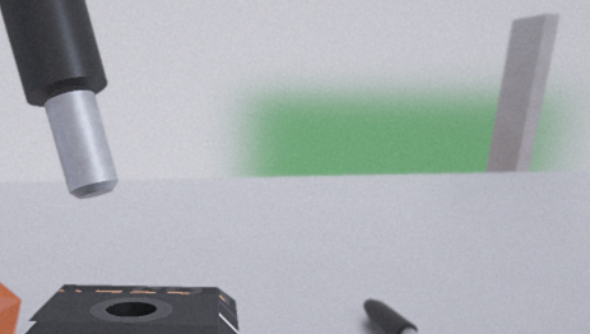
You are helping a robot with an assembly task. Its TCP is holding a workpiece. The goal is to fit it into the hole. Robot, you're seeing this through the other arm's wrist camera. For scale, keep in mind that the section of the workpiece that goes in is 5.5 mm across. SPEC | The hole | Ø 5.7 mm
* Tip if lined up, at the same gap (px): (128, 196)
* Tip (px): (96, 194)
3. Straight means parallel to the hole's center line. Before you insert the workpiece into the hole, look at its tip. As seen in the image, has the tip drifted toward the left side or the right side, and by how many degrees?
The right side, 14 degrees
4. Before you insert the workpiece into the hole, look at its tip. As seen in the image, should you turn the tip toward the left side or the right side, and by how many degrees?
The left side, 14 degrees
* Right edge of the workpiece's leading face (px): (113, 190)
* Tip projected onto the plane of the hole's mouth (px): (100, 305)
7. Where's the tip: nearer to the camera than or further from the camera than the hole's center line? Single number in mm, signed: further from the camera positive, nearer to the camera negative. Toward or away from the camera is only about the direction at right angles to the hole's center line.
2.0
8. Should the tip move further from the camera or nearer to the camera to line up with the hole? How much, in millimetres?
Nearer, 2.0 mm
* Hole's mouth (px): (131, 309)
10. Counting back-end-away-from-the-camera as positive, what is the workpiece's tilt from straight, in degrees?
13 degrees
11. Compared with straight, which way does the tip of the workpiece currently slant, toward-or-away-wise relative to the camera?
Toward the camera
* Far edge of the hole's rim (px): (130, 302)
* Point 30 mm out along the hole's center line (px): (124, 12)
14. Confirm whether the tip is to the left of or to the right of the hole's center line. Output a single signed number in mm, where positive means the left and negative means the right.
3.5
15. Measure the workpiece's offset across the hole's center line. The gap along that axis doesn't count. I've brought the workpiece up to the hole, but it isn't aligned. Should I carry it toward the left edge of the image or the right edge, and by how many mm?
The right edge, 3.5 mm
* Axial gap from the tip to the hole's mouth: 12.5 mm
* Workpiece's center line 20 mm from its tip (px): (43, 6)
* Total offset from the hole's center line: 4.0 mm
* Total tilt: 19 degrees
